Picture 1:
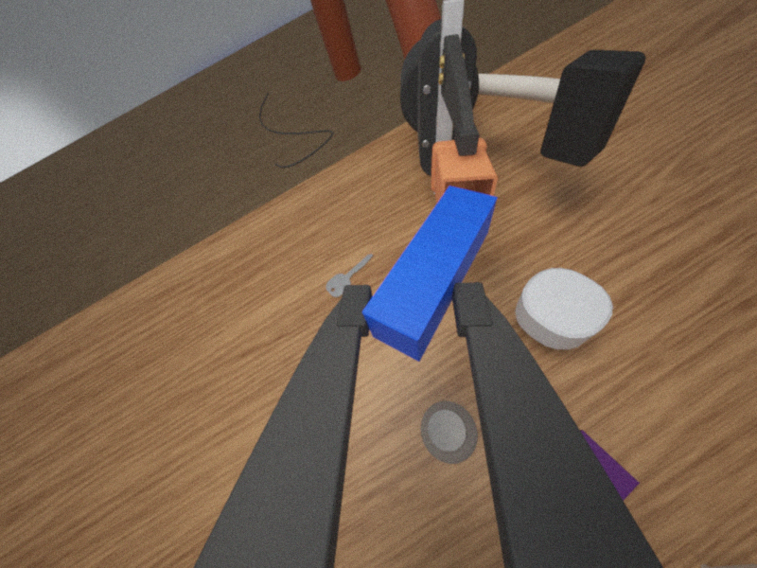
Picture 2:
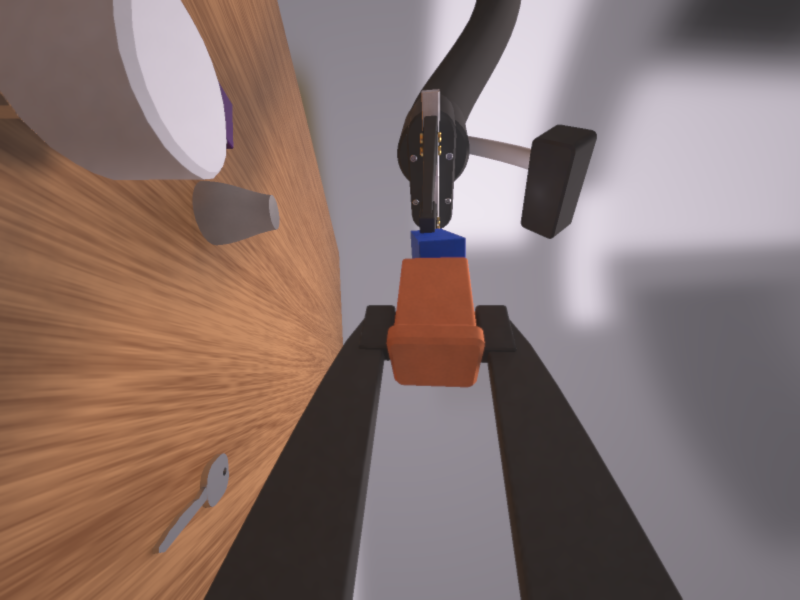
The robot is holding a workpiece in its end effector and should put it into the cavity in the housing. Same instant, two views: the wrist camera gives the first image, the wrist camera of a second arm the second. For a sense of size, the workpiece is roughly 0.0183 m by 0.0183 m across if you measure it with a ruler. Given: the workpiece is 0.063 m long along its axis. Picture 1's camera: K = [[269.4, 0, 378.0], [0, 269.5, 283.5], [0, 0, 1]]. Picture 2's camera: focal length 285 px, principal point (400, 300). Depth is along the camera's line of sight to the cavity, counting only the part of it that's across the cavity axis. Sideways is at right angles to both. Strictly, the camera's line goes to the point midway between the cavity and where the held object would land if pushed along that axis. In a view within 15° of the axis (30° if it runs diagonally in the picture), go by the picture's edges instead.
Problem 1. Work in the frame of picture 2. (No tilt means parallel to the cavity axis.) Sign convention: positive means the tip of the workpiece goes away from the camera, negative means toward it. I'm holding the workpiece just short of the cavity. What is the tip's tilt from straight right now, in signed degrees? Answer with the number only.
-29
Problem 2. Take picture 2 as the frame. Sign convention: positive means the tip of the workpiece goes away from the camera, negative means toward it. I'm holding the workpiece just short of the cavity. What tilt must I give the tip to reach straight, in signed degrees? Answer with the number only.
29
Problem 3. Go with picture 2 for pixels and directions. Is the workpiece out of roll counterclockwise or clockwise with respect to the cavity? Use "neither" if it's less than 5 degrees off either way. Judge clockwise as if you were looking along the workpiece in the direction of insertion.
neither
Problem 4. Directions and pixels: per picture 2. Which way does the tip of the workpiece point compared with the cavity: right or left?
Right
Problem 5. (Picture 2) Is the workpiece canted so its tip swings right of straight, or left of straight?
Right
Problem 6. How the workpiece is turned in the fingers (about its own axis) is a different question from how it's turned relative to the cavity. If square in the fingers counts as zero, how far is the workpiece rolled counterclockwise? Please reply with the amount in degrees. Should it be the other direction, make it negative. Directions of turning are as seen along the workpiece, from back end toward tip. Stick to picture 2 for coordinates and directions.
2
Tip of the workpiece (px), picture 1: (469, 209)
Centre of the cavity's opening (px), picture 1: (466, 201)
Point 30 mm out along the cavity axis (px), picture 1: (478, 246)
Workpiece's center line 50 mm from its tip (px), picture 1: (411, 306)
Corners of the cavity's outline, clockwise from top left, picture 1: (445, 181), (494, 178), (484, 218), (441, 220)
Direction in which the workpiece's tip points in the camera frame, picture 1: [0.52, -0.75, 0.41]
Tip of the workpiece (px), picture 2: (443, 263)
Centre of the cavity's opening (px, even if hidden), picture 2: (434, 282)
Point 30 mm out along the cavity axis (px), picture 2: (434, 235)
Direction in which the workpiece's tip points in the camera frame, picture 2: [0.02, 0.30, -0.95]
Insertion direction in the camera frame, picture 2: [-0.08, 0.73, -0.68]
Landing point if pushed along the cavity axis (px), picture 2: (443, 283)
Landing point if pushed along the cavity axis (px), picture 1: (465, 194)
